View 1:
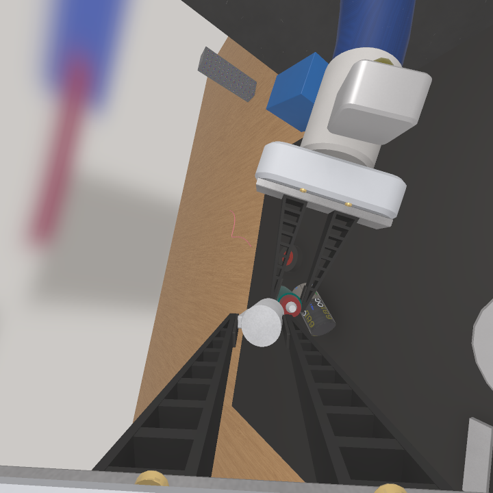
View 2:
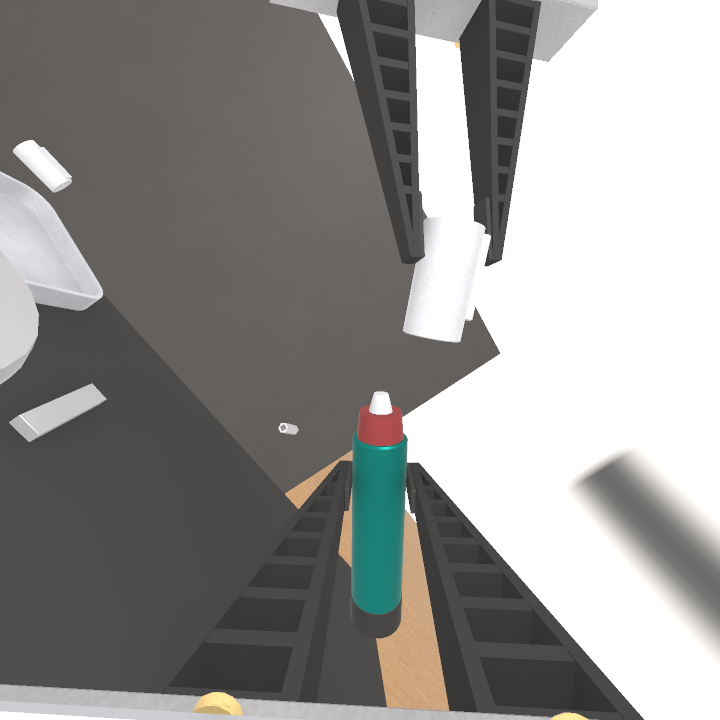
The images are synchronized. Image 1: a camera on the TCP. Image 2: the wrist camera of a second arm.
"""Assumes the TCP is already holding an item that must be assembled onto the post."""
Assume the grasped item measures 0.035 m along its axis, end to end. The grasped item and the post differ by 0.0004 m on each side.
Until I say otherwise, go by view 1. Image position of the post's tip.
(292, 308)
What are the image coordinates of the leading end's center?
(268, 313)
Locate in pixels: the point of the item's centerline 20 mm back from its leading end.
(264, 319)
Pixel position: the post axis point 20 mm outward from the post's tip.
(297, 314)
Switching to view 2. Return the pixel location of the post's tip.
(381, 393)
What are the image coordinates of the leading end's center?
(431, 336)
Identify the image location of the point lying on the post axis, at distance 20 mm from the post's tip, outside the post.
(382, 331)
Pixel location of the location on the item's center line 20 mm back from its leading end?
(443, 273)
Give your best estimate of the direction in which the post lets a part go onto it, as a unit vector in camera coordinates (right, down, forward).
[-0.01, 0.98, 0.19]
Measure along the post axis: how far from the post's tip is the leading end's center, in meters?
0.0179 m
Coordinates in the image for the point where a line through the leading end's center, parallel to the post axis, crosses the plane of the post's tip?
(428, 389)
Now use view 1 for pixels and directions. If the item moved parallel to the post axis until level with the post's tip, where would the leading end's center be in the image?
(267, 308)
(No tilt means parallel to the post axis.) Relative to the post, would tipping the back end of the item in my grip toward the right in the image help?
Yes
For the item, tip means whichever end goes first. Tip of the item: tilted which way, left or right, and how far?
9° to the right
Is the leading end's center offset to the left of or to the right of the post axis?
left
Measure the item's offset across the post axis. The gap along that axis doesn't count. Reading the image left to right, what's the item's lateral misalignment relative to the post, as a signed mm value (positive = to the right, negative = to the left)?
-16.7 mm
